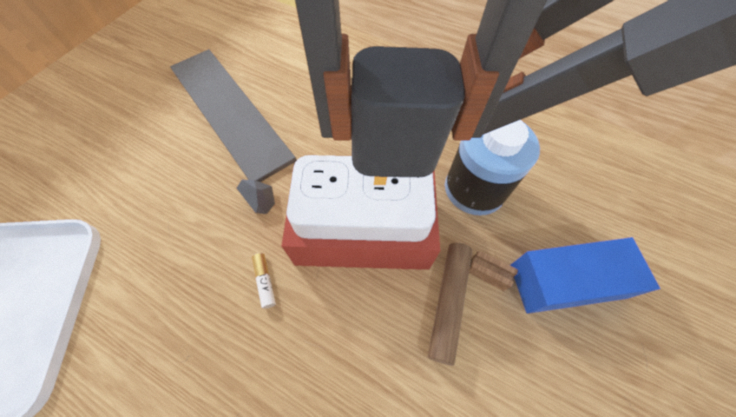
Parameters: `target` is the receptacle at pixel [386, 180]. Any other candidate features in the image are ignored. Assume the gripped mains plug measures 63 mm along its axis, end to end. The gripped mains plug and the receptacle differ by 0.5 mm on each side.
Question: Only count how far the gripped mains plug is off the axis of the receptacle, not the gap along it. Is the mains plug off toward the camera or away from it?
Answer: toward

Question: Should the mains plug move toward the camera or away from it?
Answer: away

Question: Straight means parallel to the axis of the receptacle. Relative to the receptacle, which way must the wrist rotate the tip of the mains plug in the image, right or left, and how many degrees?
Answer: Right, 2.5 degrees

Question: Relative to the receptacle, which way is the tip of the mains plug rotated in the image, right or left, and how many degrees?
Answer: Left, 2.5 degrees
